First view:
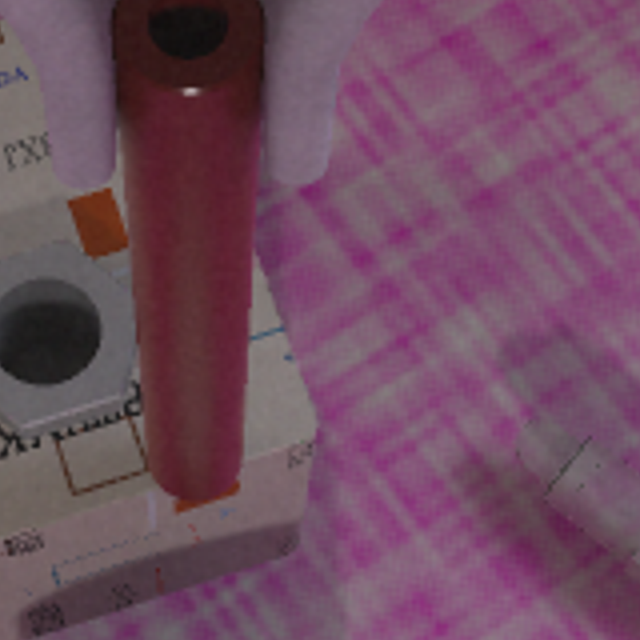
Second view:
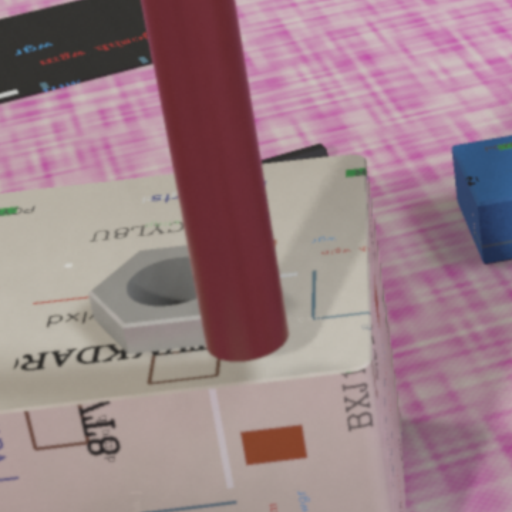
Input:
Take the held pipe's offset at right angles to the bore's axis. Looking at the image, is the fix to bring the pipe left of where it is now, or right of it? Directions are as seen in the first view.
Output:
The fix is to bring it left.
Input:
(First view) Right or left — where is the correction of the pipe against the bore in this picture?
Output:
Left
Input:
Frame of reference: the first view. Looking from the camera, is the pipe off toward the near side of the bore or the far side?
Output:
Near side
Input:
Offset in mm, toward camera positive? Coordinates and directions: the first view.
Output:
16.7 mm
